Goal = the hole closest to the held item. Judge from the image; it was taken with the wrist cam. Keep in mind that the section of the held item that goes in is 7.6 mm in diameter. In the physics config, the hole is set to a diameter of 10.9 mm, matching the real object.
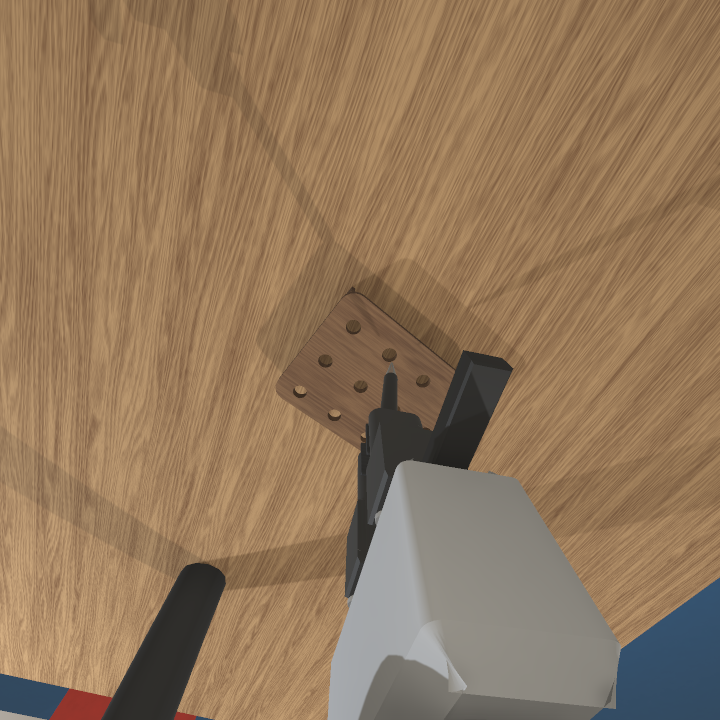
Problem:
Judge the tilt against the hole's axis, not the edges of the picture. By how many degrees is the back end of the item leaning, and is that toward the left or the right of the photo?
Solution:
5°, toward the left.

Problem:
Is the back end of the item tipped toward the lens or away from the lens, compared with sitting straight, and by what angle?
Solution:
Toward the lens, 3°
